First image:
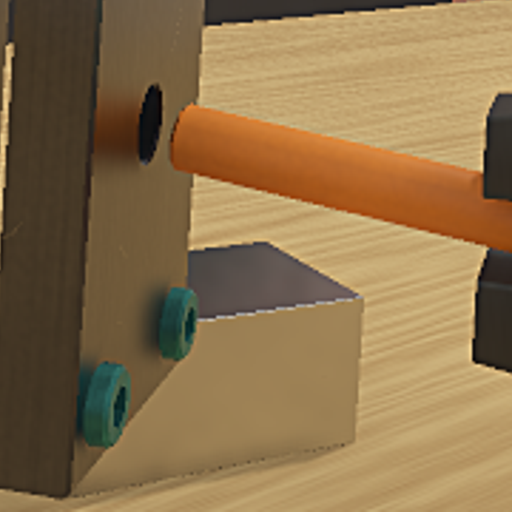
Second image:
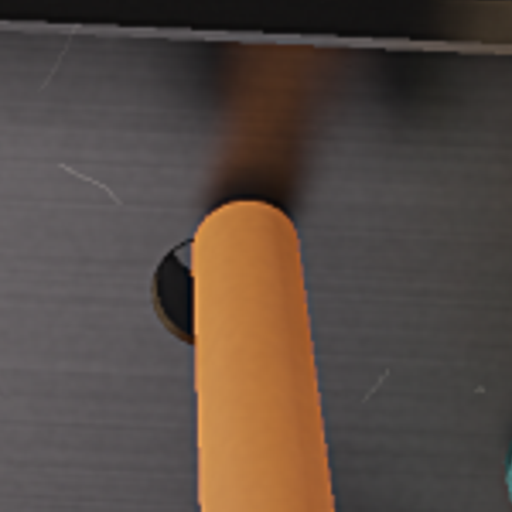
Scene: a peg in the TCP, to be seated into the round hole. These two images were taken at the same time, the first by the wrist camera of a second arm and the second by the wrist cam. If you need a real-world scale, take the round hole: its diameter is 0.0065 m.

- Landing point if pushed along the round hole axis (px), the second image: [246, 229]
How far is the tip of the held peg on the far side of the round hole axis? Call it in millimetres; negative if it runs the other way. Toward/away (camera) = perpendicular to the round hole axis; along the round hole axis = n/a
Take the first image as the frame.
4.4
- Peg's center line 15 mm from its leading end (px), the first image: [339, 174]
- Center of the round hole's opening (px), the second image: [213, 292]
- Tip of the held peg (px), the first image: [179, 136]
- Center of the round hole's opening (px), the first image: [150, 123]
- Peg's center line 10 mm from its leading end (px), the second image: [254, 358]
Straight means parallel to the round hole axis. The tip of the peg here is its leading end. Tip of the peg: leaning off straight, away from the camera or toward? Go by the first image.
Away
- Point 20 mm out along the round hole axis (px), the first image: [376, 149]
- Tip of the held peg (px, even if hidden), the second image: [245, 243]
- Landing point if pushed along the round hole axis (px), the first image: [163, 134]
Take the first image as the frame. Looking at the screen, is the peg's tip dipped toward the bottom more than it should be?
No
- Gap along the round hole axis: 1.6 mm
